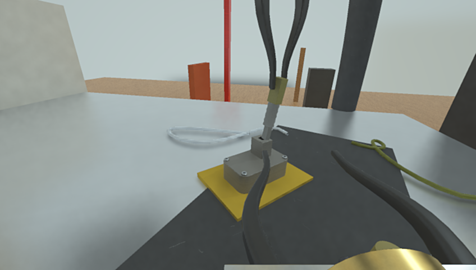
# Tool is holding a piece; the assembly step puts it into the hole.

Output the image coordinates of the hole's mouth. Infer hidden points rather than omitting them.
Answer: (261, 138)
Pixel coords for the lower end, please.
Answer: (264, 138)
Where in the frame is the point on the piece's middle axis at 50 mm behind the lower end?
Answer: (275, 99)
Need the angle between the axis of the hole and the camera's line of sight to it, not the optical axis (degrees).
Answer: 66 degrees
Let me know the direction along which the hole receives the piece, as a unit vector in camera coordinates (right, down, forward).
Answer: [-0.03, 0.92, 0.40]
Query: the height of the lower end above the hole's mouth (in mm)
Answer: 5.3 mm
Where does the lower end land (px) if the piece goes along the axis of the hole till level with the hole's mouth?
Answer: (264, 142)
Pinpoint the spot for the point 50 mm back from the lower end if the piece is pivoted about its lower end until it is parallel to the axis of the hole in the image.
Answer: (268, 98)
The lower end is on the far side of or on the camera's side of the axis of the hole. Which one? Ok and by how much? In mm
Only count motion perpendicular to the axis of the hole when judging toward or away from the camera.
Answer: Can't tell exactly from this view: probably between 13.0 mm to the camera's side and 0.0 mm. A closer look or another angle would help.
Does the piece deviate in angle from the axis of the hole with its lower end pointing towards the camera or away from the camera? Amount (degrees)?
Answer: 0 degrees
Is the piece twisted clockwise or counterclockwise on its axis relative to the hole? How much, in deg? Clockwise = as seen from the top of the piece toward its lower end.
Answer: Hard to tell from this view: somewhere between 18 degrees clockwise and 41 degrees counterclockwise. I'd look again from closer, or from another side.
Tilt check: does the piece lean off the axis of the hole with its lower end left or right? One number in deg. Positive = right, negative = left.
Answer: -9
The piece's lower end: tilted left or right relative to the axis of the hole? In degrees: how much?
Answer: Left, 9 degrees
